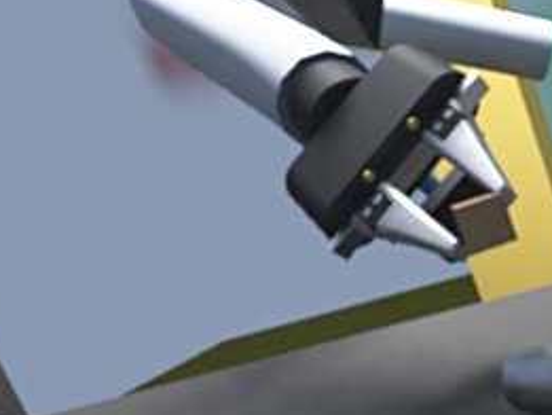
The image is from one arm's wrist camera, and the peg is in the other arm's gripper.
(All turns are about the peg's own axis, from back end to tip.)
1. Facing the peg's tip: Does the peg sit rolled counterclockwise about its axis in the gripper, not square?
No

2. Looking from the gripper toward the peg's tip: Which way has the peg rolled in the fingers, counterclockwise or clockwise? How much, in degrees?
Counterclockwise, 32°

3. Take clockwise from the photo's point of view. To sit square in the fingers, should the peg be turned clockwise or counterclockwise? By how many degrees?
Counterclockwise, 32°
